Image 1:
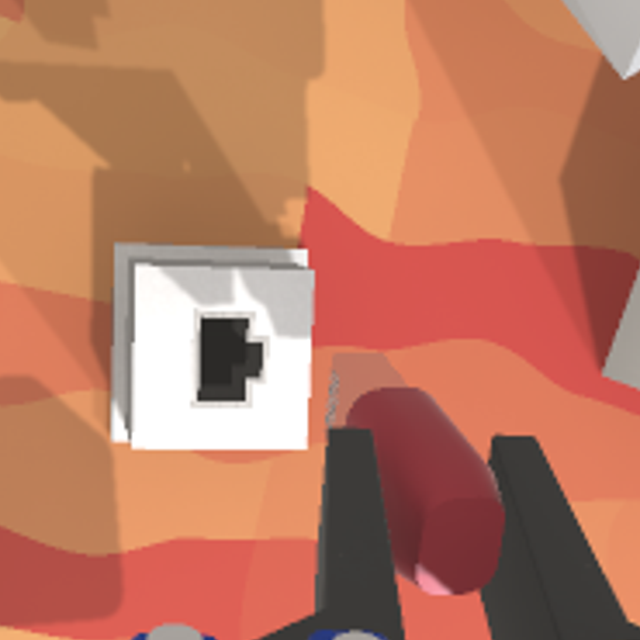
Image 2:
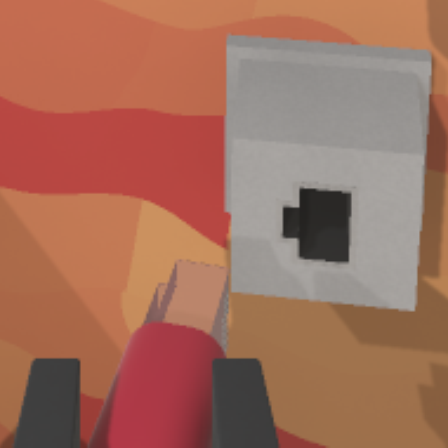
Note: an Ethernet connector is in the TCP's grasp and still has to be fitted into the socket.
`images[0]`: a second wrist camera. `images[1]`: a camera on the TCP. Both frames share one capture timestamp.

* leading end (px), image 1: [351, 392]
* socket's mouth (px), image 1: [223, 359]
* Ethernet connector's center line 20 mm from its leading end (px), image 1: [400, 461]
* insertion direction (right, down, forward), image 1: [-0.15, -0.23, 0.96]
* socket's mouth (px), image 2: [324, 225]
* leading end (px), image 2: [202, 308]
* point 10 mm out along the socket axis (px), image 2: [324, 287]
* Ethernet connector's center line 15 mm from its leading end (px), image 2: [177, 388]
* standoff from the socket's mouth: 16.7 mm
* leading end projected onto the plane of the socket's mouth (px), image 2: [213, 204]
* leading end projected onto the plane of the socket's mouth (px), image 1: [326, 374]

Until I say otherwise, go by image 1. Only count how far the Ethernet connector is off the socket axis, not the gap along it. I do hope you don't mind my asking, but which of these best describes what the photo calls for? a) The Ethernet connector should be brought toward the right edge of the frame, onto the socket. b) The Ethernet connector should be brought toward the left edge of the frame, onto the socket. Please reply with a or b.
b

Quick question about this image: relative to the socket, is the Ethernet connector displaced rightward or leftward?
It's displaced rightward.

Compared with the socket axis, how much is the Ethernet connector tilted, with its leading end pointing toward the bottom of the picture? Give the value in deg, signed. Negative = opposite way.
-15

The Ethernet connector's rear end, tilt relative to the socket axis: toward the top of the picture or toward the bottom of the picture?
down

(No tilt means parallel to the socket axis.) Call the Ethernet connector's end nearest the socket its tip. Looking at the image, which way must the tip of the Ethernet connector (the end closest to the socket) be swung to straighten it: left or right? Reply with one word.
right

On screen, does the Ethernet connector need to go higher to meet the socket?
Yes

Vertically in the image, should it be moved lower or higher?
Higher

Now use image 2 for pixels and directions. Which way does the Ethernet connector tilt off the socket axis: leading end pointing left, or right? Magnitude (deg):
6 degrees right

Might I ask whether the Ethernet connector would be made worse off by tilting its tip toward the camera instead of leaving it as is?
No

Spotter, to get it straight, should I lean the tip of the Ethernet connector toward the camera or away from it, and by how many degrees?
Toward the camera, 15°
